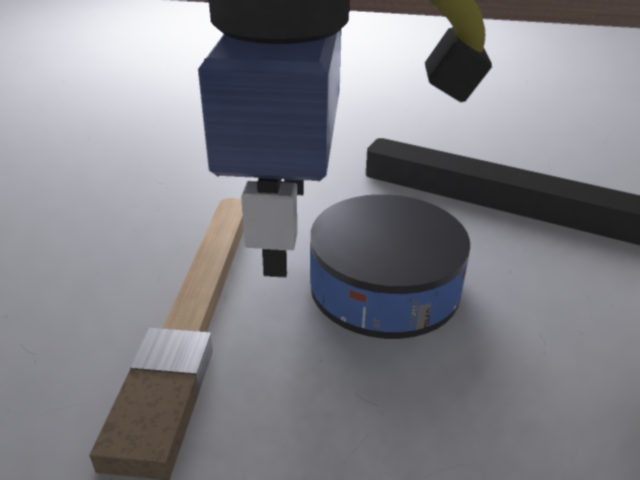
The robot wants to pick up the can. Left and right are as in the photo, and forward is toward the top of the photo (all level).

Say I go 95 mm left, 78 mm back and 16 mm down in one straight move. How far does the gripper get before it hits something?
All the way
